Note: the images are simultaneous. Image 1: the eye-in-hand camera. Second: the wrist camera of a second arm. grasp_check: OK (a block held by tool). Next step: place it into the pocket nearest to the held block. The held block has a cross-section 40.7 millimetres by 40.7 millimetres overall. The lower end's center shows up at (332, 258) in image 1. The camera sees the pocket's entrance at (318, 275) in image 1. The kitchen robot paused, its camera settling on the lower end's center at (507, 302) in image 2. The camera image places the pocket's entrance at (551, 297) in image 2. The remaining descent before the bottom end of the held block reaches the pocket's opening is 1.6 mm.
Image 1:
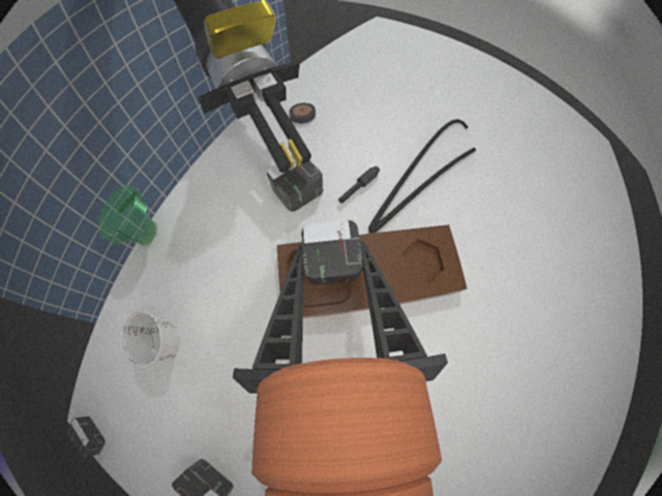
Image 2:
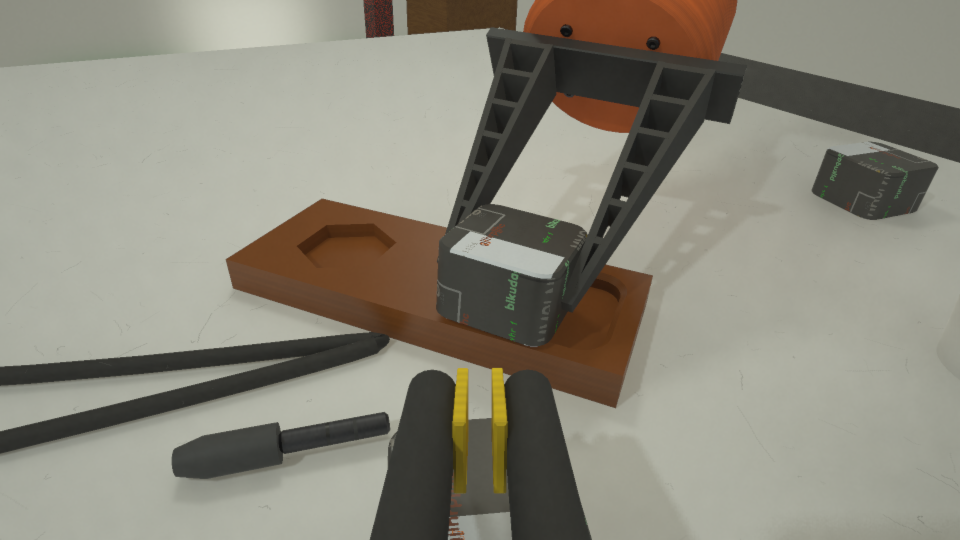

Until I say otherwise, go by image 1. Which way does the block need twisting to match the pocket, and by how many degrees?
Counterclockwise, 2°
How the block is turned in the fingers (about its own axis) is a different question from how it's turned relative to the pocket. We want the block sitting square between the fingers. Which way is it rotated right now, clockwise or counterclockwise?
Right now it's rotated counterclockwise, by 2°.
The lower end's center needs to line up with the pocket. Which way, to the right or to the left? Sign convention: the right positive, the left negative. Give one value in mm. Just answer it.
-12.0
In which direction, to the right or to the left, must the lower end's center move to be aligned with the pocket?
Left
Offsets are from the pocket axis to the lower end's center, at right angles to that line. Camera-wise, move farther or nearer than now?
Nearer
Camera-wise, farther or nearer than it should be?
Farther
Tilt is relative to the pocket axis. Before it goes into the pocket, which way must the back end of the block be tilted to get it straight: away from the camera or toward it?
The back end must be tilted 3° away from the camera.
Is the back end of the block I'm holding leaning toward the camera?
Yes.
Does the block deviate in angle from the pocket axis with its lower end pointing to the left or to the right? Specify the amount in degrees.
Right, 2°
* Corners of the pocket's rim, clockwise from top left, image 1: (287, 252), (342, 245), (350, 299), (292, 306)
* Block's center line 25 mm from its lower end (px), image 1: (331, 248)
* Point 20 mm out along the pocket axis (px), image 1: (316, 268)
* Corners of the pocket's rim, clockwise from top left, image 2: (514, 254), (625, 281), (599, 352), (470, 315)
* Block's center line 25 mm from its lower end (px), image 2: (515, 239)
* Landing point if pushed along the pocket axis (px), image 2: (507, 306)
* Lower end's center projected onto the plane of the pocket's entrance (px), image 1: (332, 258)
